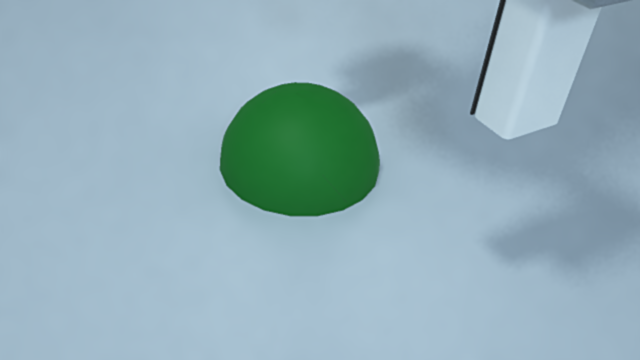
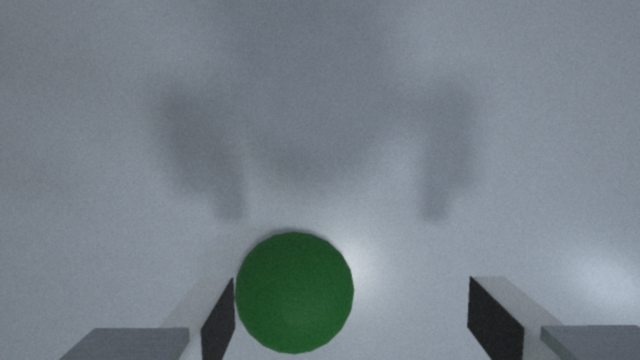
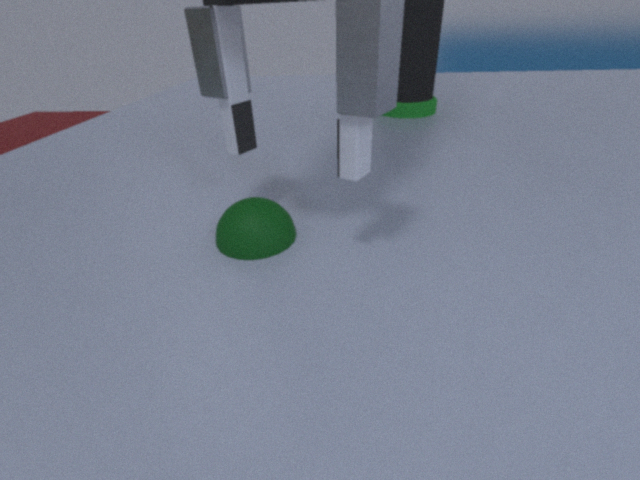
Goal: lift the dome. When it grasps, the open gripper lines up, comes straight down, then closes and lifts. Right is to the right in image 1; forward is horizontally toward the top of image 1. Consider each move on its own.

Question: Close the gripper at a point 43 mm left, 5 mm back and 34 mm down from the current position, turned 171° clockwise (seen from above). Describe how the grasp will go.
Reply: It slips out of the fingers as they lift.

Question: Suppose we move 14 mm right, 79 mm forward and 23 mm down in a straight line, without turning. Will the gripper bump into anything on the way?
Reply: No.

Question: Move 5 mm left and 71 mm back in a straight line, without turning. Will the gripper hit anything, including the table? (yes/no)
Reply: no

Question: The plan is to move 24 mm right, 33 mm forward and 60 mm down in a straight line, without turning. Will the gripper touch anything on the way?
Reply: Yes

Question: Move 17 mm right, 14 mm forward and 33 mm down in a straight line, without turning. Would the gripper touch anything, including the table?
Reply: No
